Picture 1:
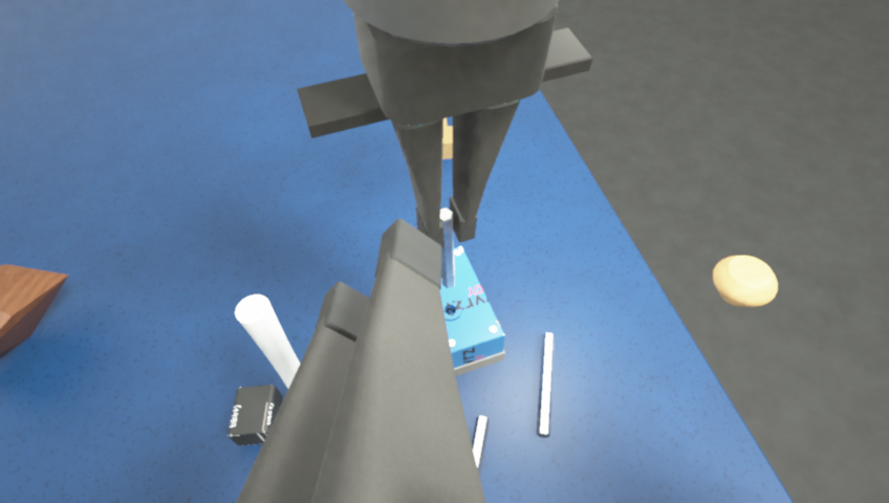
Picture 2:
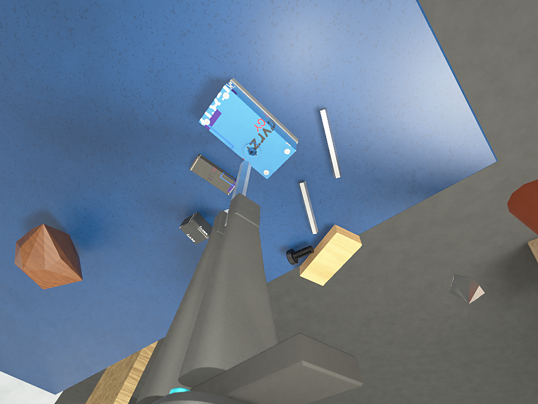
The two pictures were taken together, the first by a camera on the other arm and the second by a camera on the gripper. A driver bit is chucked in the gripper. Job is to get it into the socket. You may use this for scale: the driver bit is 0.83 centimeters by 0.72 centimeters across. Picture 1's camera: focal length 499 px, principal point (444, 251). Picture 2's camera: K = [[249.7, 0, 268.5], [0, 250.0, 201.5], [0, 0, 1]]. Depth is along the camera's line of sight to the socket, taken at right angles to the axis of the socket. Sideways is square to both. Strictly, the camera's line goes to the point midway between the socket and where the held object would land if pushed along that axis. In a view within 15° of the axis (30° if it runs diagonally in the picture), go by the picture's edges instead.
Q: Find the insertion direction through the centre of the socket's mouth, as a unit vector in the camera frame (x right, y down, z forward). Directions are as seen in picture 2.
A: [0.11, -0.53, 0.84]

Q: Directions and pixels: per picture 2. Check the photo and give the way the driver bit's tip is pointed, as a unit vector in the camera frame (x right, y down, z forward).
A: [0.04, -0.62, 0.78]

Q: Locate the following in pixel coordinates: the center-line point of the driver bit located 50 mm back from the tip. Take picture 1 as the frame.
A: (445, 236)

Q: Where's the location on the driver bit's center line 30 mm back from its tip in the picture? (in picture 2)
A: (240, 186)

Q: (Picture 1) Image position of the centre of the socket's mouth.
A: (450, 309)

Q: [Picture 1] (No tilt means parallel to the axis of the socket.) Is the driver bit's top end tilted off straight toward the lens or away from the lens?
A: Toward the lens, 7 degrees.

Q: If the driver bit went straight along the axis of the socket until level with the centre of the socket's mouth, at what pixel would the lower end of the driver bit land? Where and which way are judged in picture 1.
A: (450, 309)

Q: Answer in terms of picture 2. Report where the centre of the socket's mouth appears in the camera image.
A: (252, 151)

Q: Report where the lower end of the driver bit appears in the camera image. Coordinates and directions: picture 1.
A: (448, 283)

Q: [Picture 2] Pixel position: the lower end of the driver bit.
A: (246, 164)

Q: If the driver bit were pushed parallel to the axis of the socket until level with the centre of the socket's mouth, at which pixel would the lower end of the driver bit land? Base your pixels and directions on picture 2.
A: (252, 151)

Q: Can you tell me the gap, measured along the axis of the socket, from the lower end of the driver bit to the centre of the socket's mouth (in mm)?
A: 29.1 mm

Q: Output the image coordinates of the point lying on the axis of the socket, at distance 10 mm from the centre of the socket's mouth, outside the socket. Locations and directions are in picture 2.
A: (250, 155)

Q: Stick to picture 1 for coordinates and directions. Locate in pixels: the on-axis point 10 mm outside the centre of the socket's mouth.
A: (449, 300)

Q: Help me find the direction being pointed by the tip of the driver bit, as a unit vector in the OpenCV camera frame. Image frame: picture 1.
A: [0.04, 0.54, 0.84]

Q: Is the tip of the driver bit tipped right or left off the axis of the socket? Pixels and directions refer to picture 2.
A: Left
